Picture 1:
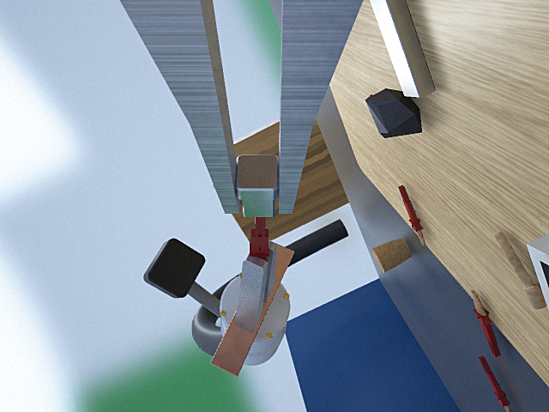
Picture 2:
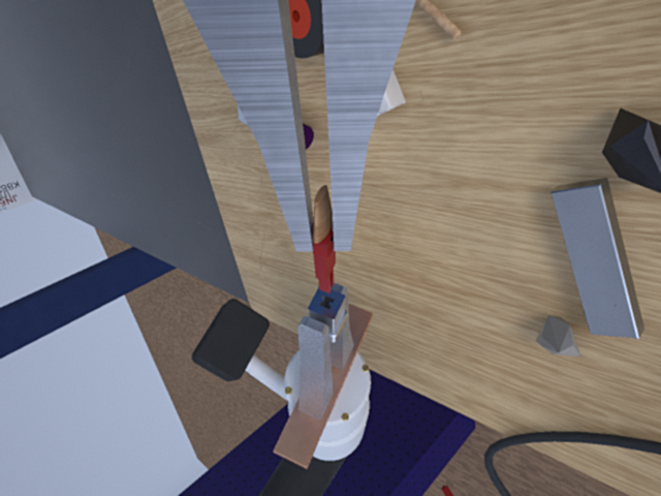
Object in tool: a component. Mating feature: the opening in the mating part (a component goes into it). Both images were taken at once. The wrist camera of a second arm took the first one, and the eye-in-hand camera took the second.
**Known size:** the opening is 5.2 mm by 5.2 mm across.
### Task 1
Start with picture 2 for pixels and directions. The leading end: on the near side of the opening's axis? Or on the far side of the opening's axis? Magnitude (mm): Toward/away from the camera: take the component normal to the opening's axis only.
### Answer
0 mm

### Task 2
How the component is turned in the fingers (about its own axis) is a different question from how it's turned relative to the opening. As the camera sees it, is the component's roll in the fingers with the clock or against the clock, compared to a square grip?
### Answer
with the clock

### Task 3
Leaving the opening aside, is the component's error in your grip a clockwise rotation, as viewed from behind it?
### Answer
Yes

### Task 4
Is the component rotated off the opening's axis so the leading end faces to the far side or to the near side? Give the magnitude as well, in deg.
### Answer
Far side, 3°

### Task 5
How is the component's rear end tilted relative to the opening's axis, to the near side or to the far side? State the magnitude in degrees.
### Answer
Near side, 3°
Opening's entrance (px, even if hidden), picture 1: (259, 203)
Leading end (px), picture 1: (260, 219)
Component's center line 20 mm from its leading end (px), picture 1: (259, 236)
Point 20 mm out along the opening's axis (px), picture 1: (260, 224)
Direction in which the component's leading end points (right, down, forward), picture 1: [0.05, -0.47, -0.88]
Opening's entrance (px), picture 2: (326, 302)
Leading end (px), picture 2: (326, 287)
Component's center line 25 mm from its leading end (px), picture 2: (325, 258)
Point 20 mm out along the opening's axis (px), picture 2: (325, 280)
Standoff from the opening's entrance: 15 mm
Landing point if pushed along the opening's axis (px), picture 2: (327, 302)
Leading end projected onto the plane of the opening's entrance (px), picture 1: (259, 202)

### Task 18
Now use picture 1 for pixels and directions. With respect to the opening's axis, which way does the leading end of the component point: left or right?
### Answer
Right

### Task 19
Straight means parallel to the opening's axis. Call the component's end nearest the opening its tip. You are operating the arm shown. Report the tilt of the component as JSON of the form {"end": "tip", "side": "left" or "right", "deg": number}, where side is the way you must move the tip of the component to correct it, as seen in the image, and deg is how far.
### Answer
{"end": "tip", "side": "left", "deg": 3}
